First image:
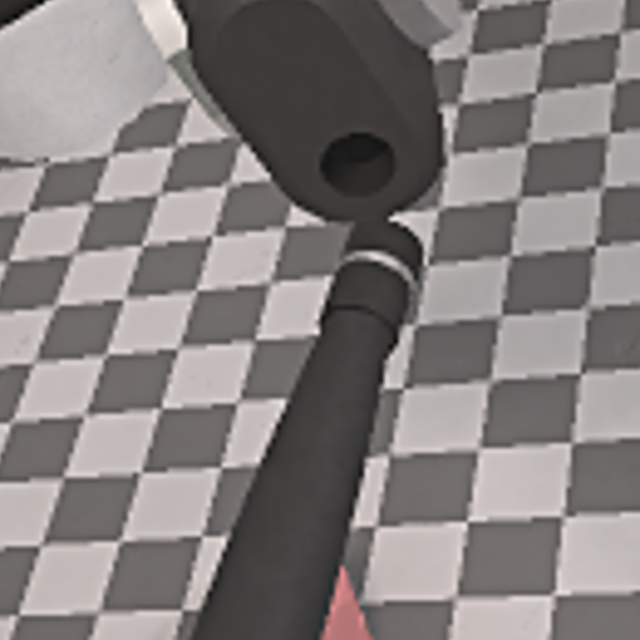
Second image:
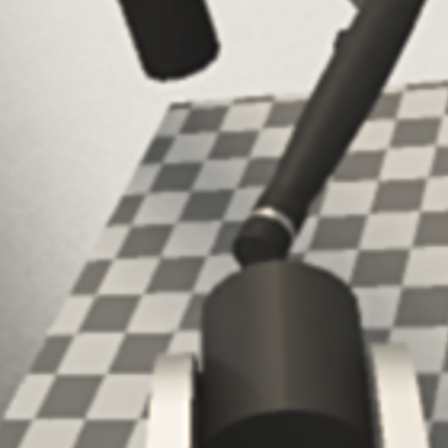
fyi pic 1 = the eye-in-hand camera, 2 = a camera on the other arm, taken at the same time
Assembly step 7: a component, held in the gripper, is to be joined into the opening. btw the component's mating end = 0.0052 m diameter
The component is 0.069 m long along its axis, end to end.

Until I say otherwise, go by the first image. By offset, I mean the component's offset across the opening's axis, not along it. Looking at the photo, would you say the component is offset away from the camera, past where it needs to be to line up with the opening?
No

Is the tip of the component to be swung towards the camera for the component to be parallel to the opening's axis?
no

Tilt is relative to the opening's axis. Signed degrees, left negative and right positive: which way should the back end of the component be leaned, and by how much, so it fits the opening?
+18°

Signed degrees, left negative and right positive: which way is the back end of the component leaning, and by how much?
-18°

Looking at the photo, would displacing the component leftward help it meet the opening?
Yes

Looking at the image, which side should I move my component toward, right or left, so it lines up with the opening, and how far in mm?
Left, 1.3 mm
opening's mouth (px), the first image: x=358, y=165
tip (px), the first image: x=386, y=244
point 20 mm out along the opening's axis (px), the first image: x=375, y=323
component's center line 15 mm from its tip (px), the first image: x=329, y=418
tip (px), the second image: x=256, y=256
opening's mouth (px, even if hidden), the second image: x=284, y=388
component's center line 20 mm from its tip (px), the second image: x=323, y=133
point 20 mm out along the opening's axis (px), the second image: x=277, y=223
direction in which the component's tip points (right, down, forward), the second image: [-0.35, 0.47, -0.81]
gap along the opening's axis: 14.2 mm
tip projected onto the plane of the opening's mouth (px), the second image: x=259, y=378
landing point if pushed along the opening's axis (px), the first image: x=373, y=137

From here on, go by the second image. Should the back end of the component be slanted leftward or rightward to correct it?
It should be slanted leftward.

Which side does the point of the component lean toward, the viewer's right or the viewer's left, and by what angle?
The viewer's left, 22°

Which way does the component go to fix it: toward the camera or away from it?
Away from the camera, 1.4 mm.

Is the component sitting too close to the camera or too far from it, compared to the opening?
Too close
